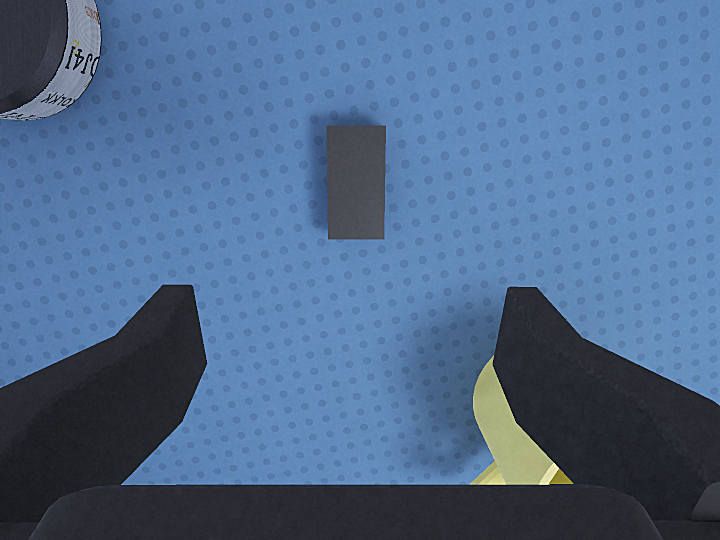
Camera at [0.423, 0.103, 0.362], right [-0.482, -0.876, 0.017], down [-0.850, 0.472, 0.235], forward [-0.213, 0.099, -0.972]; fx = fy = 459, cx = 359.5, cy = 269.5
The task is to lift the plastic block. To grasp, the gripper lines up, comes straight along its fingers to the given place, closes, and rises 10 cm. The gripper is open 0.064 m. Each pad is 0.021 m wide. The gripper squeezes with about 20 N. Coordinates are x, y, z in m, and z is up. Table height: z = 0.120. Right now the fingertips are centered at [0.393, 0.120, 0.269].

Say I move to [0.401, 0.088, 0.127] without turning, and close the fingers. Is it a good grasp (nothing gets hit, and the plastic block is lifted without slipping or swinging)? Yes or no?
No
